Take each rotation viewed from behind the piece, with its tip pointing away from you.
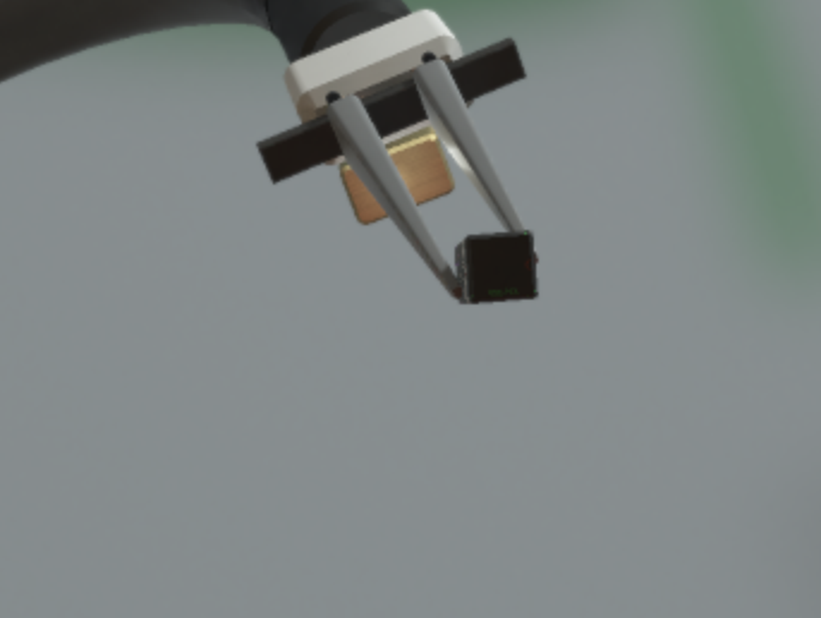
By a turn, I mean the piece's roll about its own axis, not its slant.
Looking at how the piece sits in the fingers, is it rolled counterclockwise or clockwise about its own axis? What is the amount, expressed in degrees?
19° counterclockwise
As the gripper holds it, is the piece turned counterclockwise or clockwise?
counterclockwise
